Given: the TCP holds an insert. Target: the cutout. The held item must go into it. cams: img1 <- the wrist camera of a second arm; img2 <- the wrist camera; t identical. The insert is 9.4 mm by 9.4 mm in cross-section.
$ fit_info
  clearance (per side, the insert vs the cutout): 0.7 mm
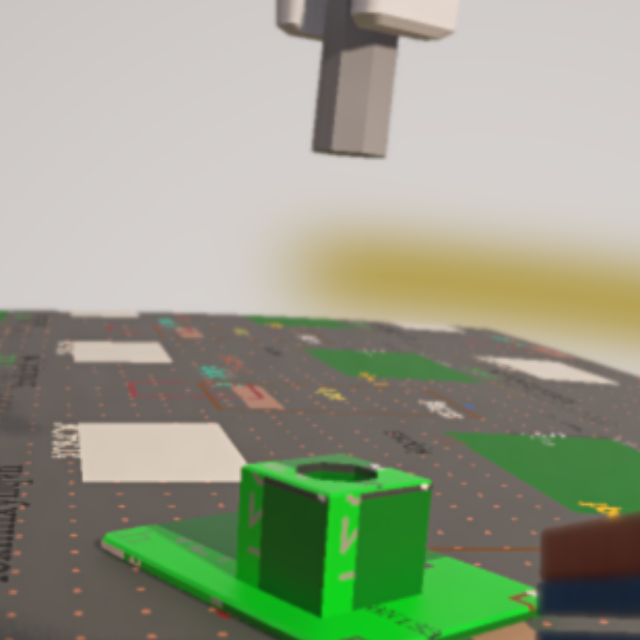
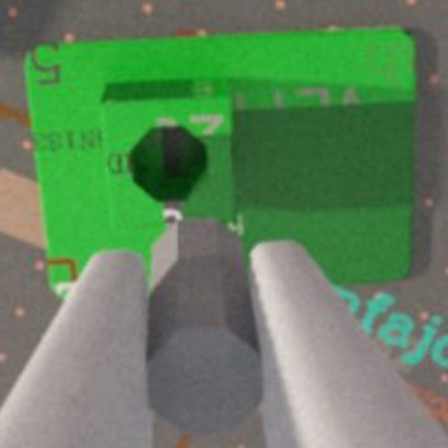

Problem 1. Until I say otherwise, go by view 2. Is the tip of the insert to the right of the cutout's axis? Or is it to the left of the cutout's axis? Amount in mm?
right, 3 mm
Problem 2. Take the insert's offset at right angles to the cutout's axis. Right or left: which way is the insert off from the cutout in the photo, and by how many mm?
Right, 3 mm
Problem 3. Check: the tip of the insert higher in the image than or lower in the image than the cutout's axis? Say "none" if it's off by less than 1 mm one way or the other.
none
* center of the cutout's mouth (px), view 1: [336, 471]
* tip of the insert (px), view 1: [349, 154]
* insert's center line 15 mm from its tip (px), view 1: [361, 41]
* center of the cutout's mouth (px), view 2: [169, 164]
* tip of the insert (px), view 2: [198, 261]
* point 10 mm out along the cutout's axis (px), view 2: [169, 183]
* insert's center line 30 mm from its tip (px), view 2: [205, 382]
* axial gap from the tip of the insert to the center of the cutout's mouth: 41 mm
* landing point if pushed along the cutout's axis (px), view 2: [192, 164]
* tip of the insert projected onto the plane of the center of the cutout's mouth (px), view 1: [321, 466]
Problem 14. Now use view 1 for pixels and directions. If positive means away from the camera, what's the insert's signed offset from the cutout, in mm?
+3 mm
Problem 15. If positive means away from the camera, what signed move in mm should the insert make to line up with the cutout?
-3 mm
